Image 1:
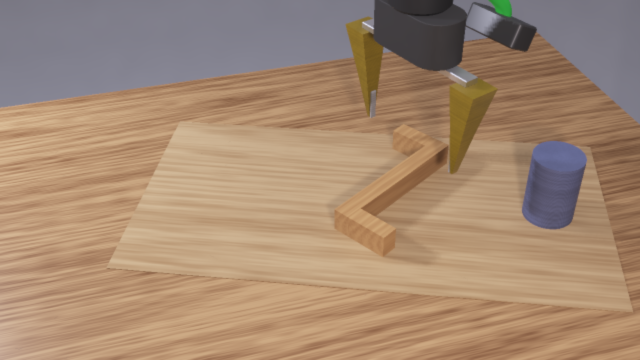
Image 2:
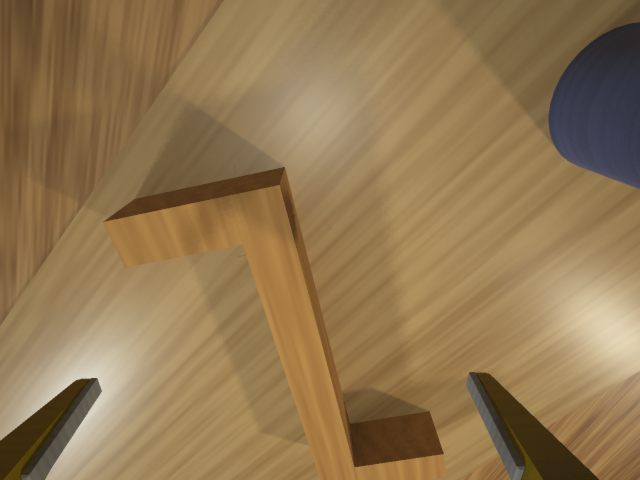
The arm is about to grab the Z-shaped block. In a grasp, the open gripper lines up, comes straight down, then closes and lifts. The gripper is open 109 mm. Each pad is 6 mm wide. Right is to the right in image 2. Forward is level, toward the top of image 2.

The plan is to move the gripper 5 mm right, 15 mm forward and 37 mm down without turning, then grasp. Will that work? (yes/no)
yes

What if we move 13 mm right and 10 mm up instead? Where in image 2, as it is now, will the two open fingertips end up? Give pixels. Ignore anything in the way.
(129, 413) and (529, 406)

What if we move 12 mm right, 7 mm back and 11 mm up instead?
(127, 433) and (519, 427)

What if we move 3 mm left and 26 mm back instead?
(112, 443) and (445, 437)

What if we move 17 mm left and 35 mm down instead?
(104, 313) and (389, 309)

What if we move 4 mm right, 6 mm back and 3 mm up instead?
(114, 405) and (480, 399)

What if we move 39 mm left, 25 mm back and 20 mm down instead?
(41, 391) and (333, 387)
